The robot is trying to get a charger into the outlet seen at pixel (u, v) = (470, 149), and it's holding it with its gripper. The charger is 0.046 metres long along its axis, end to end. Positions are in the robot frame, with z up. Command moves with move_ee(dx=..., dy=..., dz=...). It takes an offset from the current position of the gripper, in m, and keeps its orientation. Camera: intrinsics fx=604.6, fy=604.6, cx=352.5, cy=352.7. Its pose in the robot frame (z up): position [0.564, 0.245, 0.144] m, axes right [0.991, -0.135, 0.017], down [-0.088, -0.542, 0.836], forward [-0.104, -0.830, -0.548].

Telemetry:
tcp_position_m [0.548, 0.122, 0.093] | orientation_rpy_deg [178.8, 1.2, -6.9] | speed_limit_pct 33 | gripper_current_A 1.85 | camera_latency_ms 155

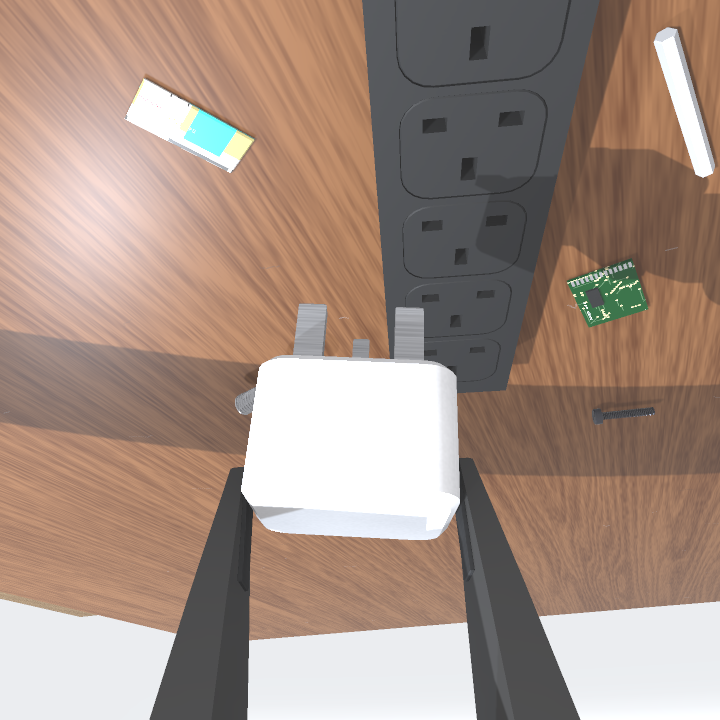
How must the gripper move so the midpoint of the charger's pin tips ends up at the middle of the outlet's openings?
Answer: move_ee(dx=0.035, dy=-0.004, dz=-0.066)
